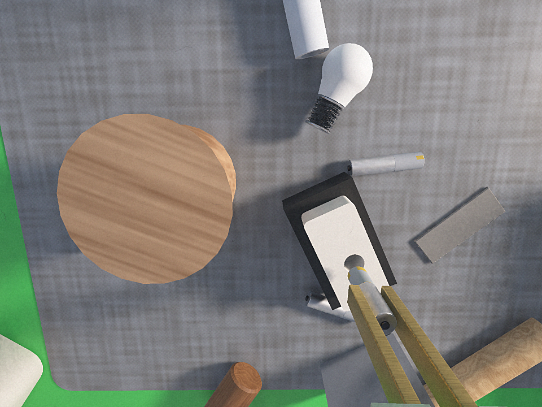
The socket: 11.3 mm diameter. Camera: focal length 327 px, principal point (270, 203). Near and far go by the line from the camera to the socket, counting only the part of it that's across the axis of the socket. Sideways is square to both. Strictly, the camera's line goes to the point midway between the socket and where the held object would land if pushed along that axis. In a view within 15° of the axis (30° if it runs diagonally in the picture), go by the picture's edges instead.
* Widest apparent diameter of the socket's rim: 21 px
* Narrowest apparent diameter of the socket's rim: 18 px
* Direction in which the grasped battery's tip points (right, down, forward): [0.00, -0.24, 0.97]

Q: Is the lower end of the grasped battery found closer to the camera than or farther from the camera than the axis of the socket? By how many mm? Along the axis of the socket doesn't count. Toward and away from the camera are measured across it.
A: Farther, 2.5 mm

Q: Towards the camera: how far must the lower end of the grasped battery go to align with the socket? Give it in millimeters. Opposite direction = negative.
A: +2.5
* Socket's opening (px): (354, 263)

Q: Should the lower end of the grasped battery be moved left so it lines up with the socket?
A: No
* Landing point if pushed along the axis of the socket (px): (353, 268)
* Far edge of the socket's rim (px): (358, 271)
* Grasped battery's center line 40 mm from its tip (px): (381, 318)
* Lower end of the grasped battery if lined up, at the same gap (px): (357, 270)
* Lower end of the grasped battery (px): (357, 275)
